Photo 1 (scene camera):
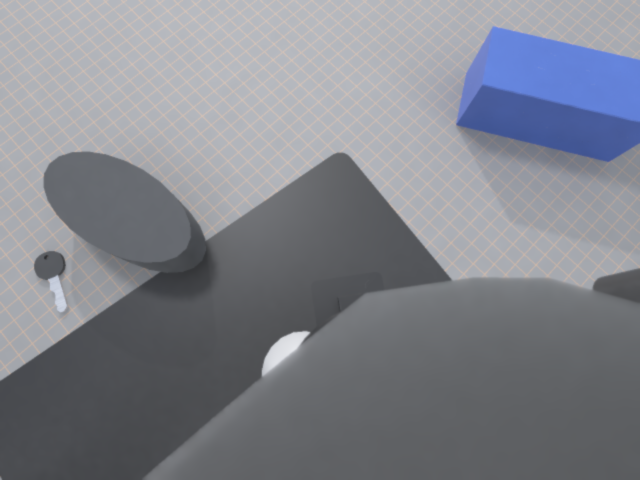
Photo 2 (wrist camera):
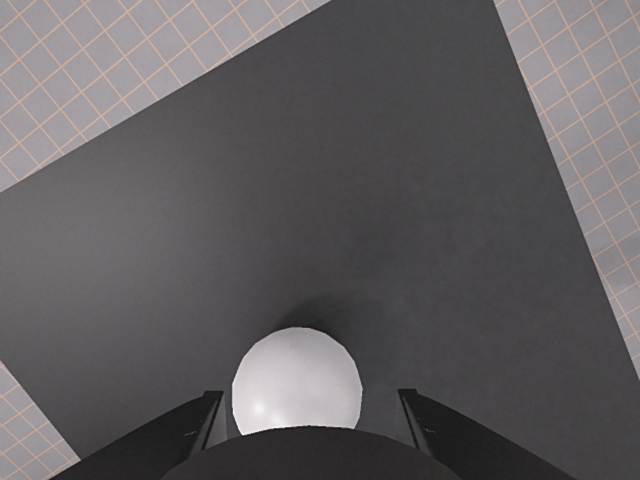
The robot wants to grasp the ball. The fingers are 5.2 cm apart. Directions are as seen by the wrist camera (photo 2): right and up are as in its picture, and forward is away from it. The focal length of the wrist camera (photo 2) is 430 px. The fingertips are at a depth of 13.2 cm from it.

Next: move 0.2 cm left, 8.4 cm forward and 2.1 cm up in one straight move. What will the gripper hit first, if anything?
The ball
